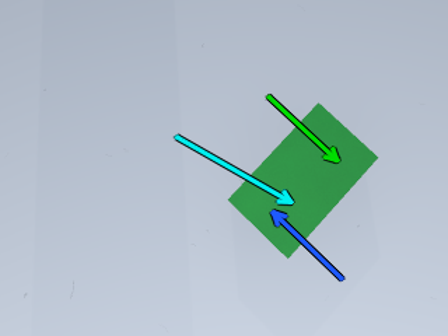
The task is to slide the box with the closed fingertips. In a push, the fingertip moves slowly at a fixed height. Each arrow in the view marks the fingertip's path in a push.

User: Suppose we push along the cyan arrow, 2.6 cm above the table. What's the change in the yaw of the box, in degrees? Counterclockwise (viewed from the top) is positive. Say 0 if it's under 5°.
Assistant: 30
